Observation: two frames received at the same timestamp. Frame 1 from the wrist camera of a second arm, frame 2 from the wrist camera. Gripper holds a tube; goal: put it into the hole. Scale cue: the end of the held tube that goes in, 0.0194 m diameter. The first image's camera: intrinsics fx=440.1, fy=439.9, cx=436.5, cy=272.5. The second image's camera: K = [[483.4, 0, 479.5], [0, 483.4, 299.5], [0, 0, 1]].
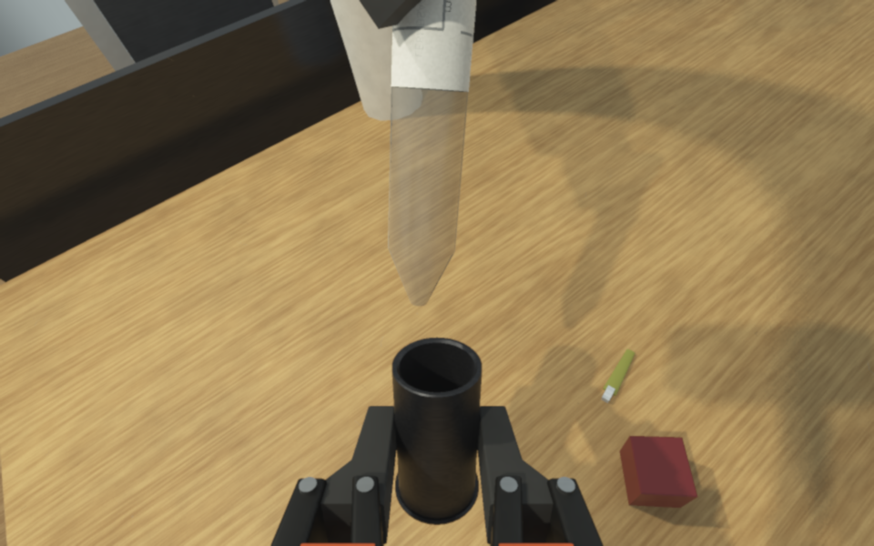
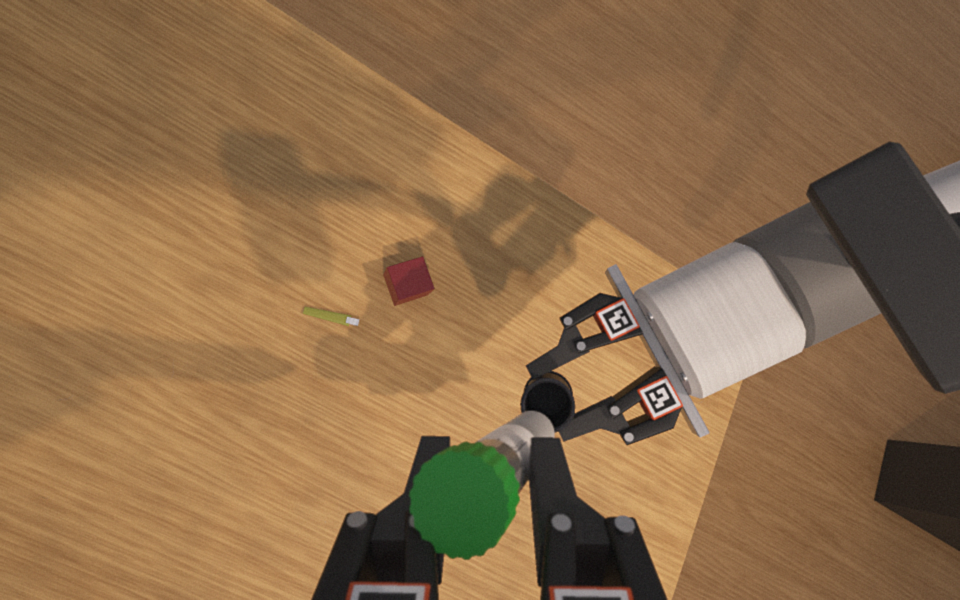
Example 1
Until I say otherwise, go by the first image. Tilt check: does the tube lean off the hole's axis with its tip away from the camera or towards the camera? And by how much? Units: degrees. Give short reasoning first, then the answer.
Tip at [418, 302]
50 mm back along its center line: [427, 128]
If it were straight, that would be at [414, 130]
The difference has a component of 4.0 px away from the camera
At about 0.73 px/mm, that's 4.0 / 0.73 = 5.5 mm
Its tail end leans asin(5.5 / 50) = 6° that way, so its tip points towards the camera
=> towards, 6 deg
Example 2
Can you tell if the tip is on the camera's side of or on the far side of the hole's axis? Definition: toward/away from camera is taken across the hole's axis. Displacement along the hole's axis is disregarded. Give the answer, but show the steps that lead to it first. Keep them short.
Tip at [418, 302], hole at [437, 363]
Gap along the axis ≈ 17.1 mm
Pushed straight in, it lands at [419, 348]
Its miss has a component of 15.8 px away from the camera
Scale that way ≈ 2.04 px/mm
Offset = 15.8 / 2.04 = 7.7 mm
=> far side
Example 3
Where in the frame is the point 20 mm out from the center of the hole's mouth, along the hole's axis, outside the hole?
[437, 308]
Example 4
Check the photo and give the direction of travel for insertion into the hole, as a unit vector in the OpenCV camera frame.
[0.00, 0.88, 0.47]
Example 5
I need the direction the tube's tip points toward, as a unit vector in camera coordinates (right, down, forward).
[-0.06, 0.93, 0.37]
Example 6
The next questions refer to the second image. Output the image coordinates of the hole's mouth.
[547, 405]
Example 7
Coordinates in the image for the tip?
[538, 427]
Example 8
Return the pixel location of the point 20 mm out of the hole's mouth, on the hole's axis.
[547, 410]
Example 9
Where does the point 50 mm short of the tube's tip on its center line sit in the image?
[517, 447]
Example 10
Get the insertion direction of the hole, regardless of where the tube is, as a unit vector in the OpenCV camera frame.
[0.14, 0.10, 0.98]
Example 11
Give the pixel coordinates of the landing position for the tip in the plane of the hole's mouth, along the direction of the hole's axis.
[539, 422]
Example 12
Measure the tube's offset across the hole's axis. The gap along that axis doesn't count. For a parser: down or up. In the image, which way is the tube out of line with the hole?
down
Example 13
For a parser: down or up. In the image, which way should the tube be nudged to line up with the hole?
up
